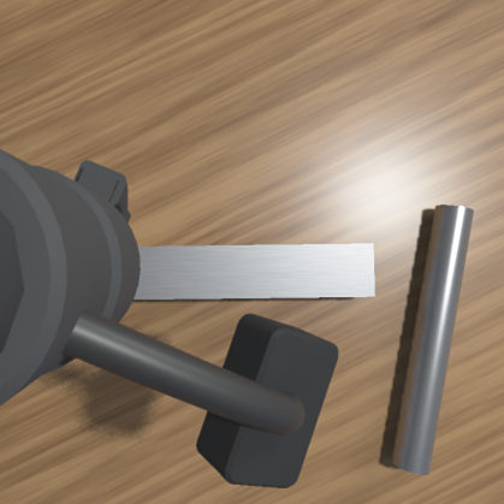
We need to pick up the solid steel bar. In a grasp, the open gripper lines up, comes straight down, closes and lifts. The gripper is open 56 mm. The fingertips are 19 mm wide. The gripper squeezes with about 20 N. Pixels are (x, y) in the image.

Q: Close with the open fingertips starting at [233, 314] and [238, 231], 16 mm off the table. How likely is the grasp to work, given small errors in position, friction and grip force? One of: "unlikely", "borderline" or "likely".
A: likely
